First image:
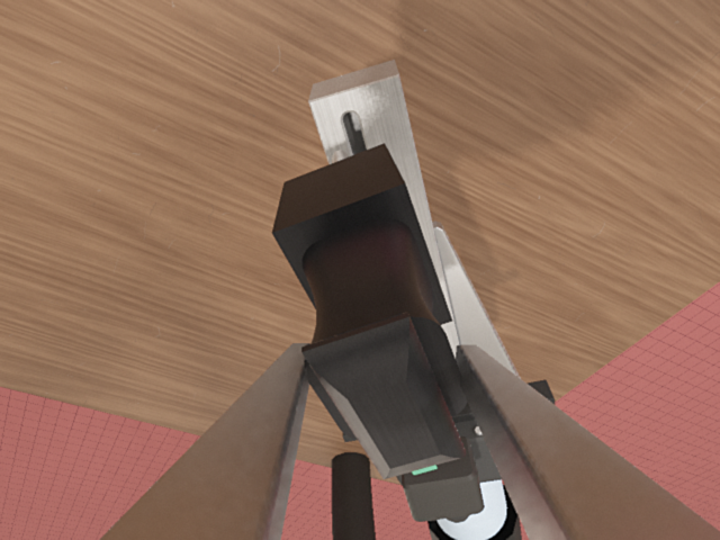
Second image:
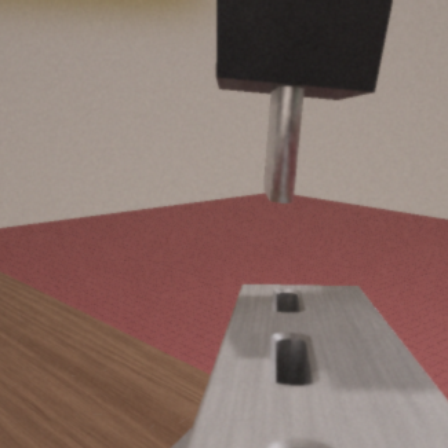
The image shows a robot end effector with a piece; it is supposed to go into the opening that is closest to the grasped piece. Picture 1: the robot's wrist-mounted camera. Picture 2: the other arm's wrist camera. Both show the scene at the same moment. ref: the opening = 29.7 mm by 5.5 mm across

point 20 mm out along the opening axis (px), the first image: (359, 172)
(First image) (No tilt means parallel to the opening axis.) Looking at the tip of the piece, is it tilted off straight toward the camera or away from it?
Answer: Toward
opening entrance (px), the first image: (359, 151)
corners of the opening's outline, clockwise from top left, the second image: (276, 289), (297, 289), (301, 311), (276, 311)
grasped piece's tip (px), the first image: (352, 186)
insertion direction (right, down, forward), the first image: [0.01, -0.56, 0.83]
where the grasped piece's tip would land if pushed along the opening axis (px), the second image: (275, 301)
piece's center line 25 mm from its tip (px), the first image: (360, 226)
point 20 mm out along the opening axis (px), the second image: (289, 216)
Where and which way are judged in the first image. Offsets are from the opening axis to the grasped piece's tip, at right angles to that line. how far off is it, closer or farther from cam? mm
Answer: farther, 3.1 mm
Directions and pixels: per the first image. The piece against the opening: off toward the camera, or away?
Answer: away
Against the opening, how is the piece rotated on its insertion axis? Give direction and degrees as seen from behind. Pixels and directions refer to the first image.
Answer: Anticlockwise 5°
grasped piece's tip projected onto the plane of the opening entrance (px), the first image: (353, 159)
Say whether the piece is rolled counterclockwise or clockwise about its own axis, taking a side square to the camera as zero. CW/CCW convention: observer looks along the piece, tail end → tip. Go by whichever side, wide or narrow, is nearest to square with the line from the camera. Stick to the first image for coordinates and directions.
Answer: counterclockwise
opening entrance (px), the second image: (287, 299)
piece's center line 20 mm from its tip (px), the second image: (285, 103)
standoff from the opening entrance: 2.48 cm
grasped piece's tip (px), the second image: (277, 195)
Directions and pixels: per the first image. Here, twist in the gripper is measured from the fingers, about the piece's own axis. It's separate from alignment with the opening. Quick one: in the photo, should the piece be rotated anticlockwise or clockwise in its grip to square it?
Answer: It should be rotated clockwise in its grip.
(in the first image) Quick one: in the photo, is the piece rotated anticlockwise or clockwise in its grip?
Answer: It's rotated anticlockwise in its grip.
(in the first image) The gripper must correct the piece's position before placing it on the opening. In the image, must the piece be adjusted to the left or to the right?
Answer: To the right
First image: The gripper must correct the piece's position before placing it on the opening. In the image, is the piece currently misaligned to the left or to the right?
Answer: To the left
